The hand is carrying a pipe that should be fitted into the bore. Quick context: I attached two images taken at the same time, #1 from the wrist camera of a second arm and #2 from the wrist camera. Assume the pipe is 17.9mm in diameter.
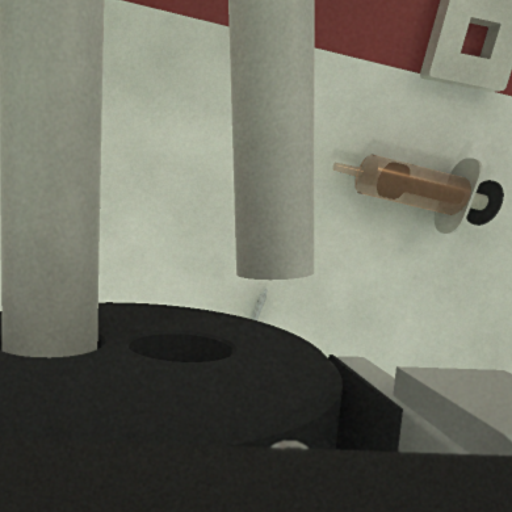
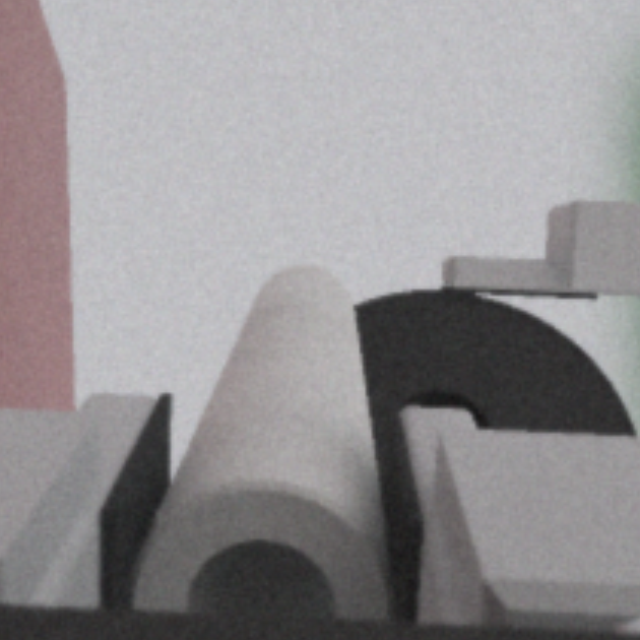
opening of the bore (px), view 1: (181, 344)
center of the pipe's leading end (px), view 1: (274, 273)
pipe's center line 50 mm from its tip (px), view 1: (271, 47)
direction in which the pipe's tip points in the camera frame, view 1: [0.06, 0.98, 0.19]
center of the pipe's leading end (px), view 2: (303, 315)
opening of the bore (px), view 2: (439, 444)
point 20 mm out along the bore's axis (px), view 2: (449, 462)
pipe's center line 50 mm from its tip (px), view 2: (296, 368)
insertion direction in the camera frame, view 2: [0.01, -0.05, 1.00]
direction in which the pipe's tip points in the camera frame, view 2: [0.01, -0.14, 0.99]
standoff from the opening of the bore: 10.6 mm
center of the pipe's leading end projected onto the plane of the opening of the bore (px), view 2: (304, 312)
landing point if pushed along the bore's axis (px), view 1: (271, 316)
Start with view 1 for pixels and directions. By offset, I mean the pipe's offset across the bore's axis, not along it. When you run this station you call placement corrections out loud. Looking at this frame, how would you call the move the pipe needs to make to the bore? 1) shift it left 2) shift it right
1
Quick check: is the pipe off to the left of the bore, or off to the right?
It's off to the right.
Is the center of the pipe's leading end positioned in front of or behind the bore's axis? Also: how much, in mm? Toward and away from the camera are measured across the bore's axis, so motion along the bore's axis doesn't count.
behind, 29.7 mm
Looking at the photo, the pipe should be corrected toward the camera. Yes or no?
Yes
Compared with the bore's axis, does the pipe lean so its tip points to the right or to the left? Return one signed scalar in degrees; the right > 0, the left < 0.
5.4
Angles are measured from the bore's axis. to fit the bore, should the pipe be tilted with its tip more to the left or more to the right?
left
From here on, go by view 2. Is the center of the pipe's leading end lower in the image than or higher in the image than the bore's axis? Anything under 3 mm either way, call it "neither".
higher
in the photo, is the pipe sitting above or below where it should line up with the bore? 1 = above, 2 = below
1
